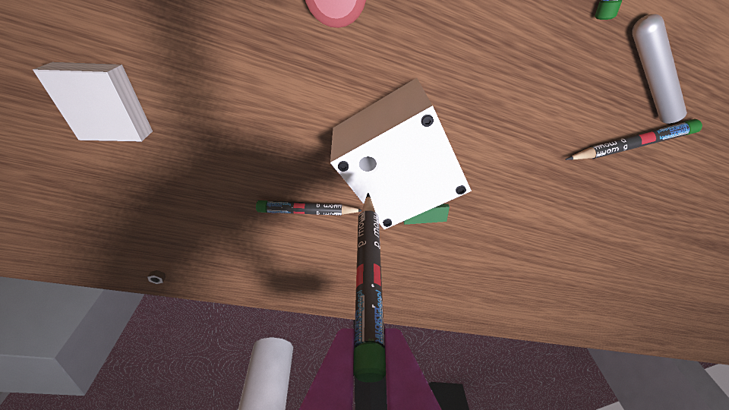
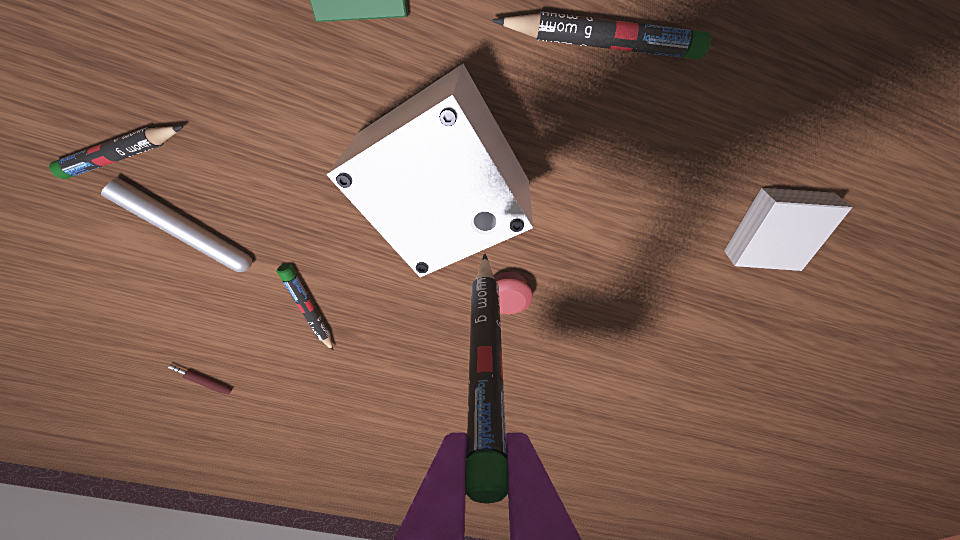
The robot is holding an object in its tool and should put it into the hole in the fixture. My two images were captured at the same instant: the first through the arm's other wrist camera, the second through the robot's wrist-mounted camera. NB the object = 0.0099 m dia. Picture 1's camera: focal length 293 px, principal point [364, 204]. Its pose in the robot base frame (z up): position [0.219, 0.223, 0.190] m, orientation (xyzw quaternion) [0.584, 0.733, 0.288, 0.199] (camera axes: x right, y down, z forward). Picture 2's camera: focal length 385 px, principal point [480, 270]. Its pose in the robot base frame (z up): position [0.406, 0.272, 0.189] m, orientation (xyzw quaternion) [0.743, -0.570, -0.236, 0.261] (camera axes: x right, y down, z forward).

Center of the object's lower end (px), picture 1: [368, 193]
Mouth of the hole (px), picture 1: [367, 165]
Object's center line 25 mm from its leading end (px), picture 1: [368, 227]
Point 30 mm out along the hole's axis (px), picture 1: [370, 197]
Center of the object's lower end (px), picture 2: [484, 254]
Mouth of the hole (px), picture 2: [484, 222]
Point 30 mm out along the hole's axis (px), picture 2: [481, 266]
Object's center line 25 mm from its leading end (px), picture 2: [485, 299]
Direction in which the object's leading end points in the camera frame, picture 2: [0.00, -0.66, 0.75]
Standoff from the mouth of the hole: 0.025 m
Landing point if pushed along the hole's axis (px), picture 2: [487, 220]
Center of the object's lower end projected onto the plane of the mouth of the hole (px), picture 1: [365, 167]
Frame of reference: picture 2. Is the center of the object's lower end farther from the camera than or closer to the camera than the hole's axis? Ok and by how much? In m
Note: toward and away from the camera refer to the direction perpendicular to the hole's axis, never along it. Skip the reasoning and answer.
0.002 m closer
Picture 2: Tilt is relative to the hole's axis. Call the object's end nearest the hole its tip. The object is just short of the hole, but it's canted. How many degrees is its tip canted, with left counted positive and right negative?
+3°
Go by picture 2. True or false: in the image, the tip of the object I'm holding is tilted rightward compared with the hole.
False
